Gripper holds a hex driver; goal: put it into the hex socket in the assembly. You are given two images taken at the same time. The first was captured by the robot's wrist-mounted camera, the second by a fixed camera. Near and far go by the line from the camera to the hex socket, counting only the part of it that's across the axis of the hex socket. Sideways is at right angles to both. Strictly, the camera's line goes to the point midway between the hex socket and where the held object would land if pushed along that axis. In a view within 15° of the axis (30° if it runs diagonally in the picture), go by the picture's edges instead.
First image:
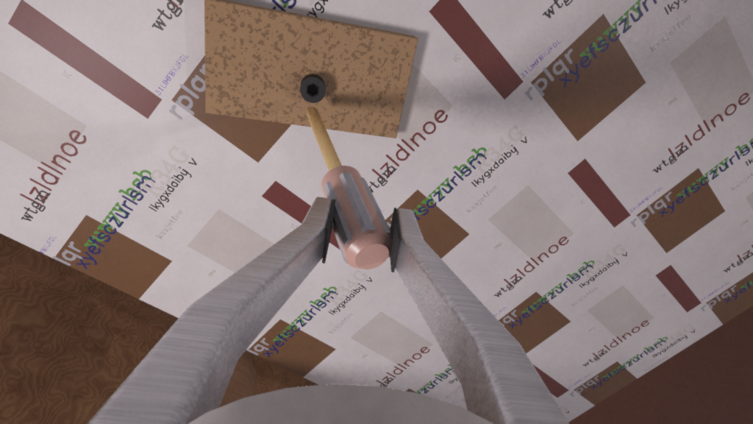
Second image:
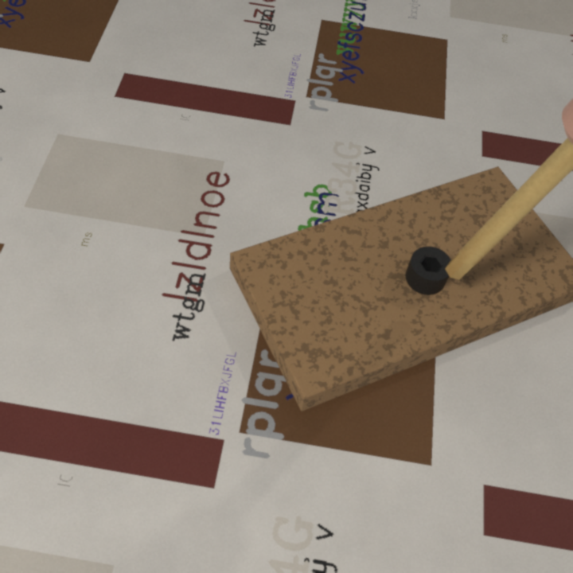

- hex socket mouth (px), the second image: (431, 263)
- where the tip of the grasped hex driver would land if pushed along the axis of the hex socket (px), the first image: (311, 107)
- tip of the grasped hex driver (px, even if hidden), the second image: (453, 271)
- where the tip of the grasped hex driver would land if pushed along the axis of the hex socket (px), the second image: (447, 284)

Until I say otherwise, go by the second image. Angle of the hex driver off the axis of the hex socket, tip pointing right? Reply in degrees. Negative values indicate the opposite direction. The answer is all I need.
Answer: -14

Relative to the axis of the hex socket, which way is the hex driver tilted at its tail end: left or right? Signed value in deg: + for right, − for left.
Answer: 14

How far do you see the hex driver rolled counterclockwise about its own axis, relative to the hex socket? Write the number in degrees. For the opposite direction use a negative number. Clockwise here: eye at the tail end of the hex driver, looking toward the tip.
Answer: 1
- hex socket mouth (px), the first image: (312, 90)
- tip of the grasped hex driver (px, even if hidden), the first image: (311, 111)
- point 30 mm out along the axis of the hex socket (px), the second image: (453, 212)

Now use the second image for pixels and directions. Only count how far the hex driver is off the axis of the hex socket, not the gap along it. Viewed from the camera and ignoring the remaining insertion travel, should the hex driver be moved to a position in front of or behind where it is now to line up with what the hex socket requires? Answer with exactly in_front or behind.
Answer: behind

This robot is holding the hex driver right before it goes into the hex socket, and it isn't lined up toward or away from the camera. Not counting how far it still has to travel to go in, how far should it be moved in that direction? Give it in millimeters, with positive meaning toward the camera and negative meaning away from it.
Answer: -7 mm
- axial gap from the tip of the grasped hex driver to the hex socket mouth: 9 mm

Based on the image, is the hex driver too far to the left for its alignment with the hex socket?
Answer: No
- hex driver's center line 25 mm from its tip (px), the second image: (491, 233)

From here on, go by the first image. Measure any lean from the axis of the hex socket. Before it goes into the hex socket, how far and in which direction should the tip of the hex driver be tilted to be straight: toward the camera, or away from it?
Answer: 10° away from the camera

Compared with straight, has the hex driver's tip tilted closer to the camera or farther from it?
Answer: Closer to the camera.
